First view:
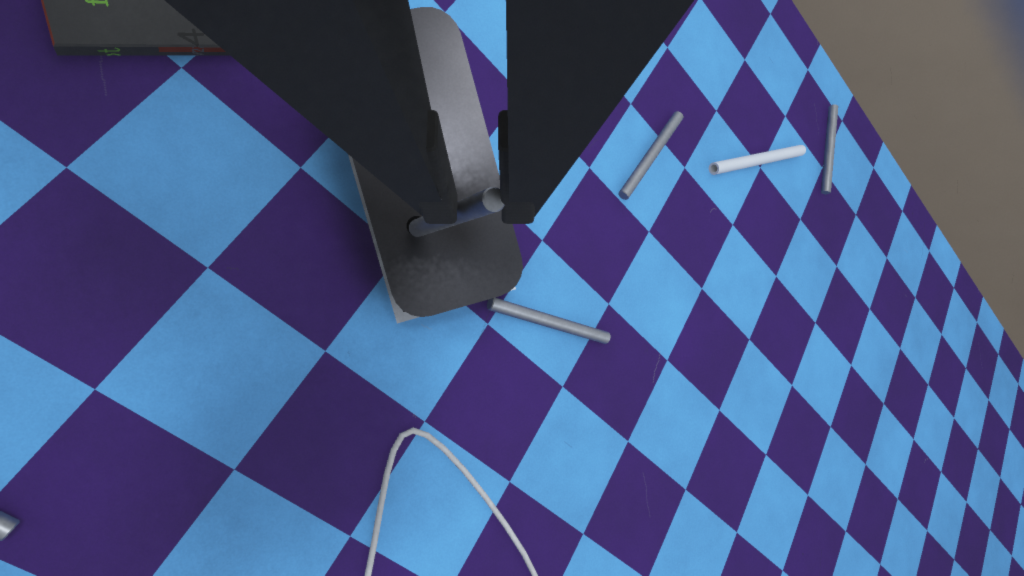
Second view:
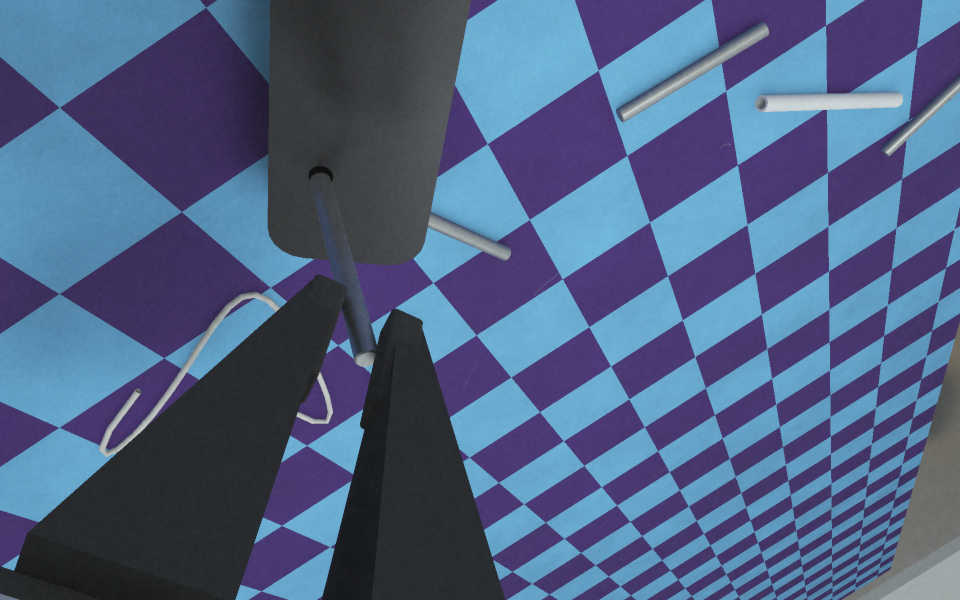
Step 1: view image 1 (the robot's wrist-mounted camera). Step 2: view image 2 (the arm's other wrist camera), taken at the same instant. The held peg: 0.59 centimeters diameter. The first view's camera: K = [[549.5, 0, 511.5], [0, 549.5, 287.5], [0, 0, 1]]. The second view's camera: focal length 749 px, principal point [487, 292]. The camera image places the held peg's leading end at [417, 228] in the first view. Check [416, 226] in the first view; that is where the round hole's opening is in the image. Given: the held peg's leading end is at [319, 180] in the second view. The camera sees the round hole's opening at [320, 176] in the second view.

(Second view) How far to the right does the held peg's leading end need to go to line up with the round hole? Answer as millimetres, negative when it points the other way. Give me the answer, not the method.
+0.1
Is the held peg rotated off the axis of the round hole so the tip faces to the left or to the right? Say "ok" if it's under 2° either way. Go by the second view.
left
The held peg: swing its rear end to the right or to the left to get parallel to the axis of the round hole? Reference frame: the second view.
left
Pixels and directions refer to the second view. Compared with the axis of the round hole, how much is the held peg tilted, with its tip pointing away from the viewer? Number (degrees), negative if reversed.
-3
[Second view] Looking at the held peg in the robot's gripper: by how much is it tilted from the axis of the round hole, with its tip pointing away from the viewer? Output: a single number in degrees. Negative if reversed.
-3
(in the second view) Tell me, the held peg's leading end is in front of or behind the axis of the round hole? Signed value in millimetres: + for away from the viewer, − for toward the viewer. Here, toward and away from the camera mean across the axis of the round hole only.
+0.8
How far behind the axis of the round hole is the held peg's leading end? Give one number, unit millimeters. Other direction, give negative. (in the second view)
+0.8
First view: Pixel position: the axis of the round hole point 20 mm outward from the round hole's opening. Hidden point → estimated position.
[419, 219]
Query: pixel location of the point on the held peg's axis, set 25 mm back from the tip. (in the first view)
[440, 219]
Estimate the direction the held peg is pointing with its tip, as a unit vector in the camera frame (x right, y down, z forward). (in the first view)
[-0.43, 0.01, 0.90]
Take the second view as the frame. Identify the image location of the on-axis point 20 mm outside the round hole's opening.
[316, 219]
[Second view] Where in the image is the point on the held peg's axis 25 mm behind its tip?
[335, 239]
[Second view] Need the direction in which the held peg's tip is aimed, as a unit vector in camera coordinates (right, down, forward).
[-0.31, -0.72, 0.62]
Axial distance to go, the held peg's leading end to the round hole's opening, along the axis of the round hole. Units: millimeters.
0.7 mm
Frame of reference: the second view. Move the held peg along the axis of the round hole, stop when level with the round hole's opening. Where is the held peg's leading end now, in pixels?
[320, 178]
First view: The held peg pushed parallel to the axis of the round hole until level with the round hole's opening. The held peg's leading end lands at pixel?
[416, 228]
